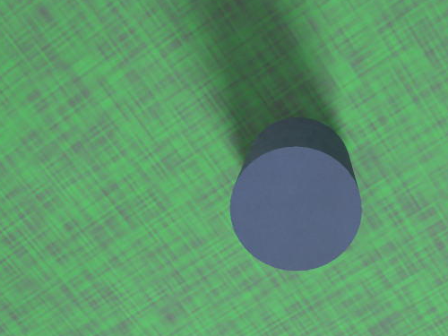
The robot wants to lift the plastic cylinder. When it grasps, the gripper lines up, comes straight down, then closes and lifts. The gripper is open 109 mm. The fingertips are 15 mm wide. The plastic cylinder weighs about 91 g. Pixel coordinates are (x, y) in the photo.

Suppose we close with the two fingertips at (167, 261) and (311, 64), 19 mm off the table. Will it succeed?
No
